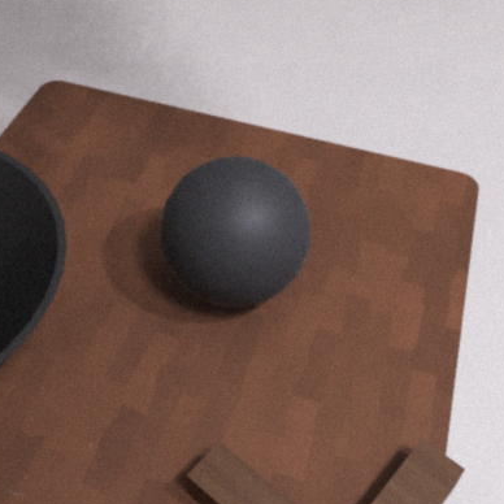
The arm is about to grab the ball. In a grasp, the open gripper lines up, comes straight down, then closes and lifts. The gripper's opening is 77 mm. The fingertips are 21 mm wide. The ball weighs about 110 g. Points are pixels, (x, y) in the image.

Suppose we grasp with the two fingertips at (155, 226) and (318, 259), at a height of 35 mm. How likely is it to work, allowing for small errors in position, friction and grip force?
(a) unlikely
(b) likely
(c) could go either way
b
